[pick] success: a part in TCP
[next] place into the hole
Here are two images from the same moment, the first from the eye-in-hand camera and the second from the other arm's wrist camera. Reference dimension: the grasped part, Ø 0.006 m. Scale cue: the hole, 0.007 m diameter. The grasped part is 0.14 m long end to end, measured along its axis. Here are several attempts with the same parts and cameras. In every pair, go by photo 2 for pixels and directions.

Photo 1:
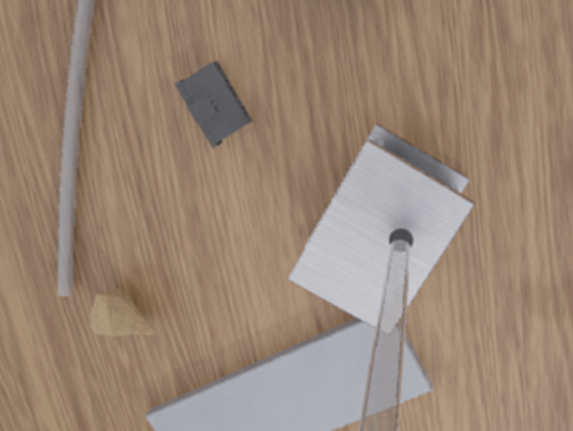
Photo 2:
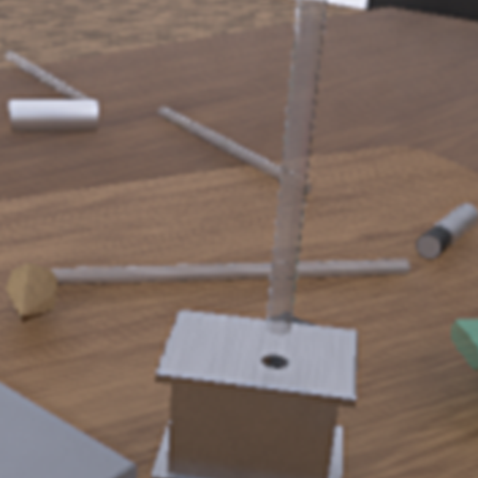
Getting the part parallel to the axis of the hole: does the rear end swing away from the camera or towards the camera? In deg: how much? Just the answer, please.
0°
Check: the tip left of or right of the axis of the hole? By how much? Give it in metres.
0.0000 m

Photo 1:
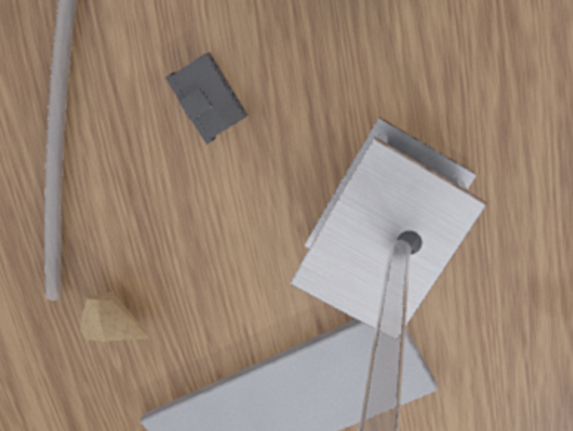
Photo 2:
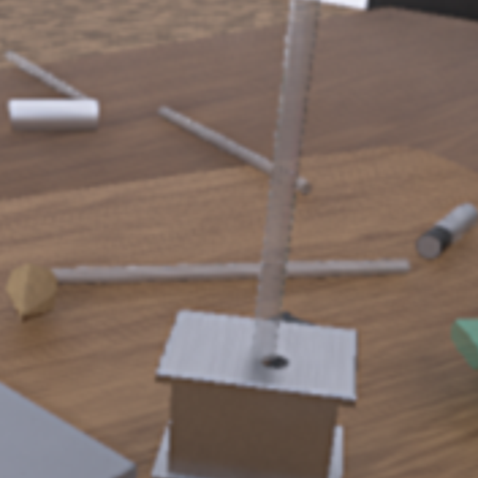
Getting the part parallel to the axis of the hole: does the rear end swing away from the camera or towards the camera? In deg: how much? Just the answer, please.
towards, 3°
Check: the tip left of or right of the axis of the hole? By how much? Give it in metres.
left, 0.0030 m

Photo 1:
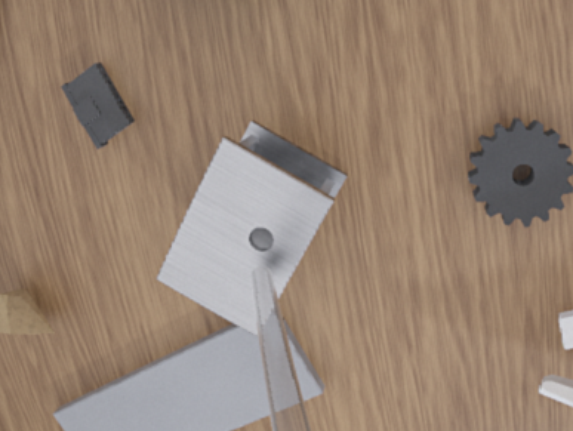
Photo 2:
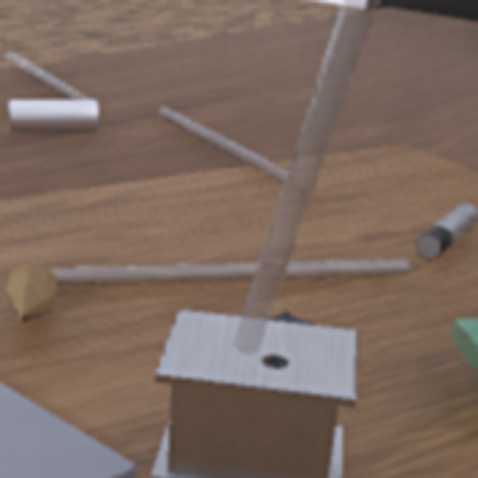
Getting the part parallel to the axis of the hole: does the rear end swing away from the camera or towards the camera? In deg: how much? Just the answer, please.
away, 13°
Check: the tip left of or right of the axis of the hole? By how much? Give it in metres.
left, 0.0071 m

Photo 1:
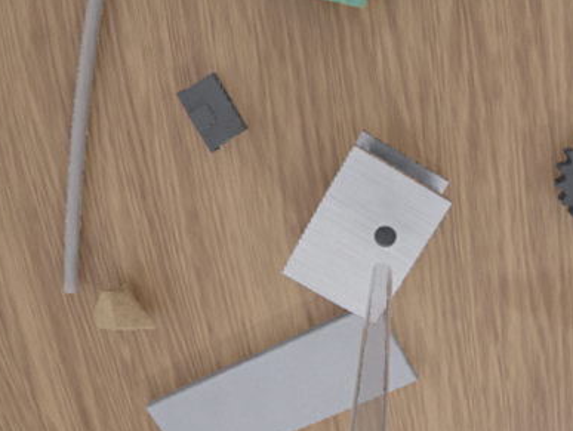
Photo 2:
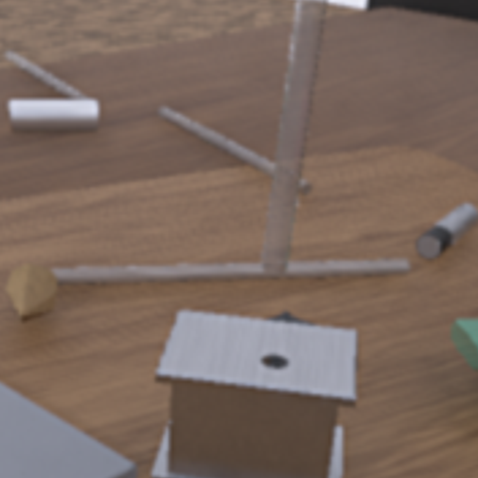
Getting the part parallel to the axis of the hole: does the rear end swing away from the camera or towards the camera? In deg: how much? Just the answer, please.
0°
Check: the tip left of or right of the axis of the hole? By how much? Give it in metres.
left, 0.0025 m
